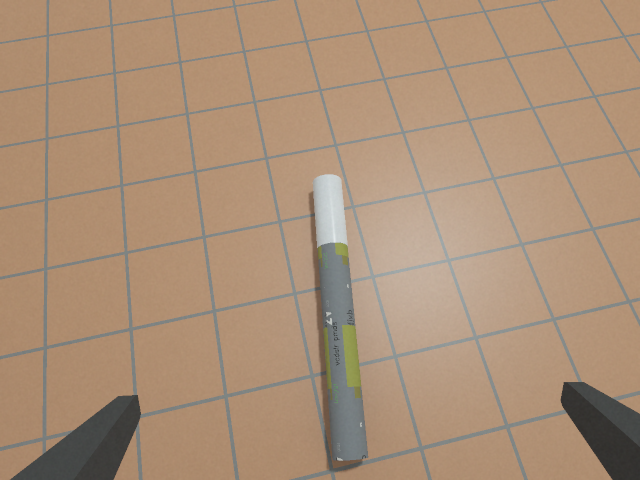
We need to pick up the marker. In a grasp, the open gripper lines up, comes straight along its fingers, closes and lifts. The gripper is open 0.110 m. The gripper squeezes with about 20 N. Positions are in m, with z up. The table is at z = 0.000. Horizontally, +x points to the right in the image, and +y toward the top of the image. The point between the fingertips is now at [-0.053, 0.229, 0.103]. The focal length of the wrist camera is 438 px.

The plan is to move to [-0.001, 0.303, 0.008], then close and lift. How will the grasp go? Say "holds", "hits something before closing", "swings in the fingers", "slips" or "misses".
hits something before closing

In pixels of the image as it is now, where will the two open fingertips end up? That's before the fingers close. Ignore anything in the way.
[329, 259] and [537, 253]

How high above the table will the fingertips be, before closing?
0.008 m
